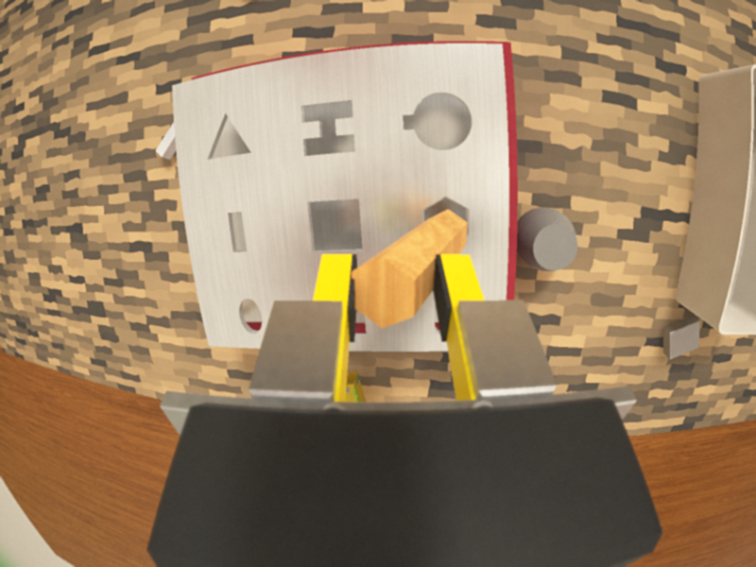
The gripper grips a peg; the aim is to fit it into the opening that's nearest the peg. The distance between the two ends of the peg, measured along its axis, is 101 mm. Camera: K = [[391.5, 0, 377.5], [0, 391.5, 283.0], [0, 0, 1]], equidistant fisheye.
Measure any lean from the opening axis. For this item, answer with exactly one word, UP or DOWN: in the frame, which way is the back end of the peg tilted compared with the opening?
DOWN

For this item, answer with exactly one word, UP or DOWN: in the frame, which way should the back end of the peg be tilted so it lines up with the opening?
UP

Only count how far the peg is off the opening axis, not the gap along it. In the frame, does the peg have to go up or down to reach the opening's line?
It has to go up in the frame.

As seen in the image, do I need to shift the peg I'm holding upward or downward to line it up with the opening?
upward

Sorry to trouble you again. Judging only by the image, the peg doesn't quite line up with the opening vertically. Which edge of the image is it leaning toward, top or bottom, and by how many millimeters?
Bottom, 2.8 mm

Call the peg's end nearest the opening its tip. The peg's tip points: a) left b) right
b

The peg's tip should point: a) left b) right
a

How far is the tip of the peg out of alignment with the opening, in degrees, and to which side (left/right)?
15.3 degrees, right

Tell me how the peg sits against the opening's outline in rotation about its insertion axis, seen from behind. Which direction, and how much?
Clockwise, 3.4 degrees

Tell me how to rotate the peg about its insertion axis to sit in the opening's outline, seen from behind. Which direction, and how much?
Counterclockwise, 3.4 degrees
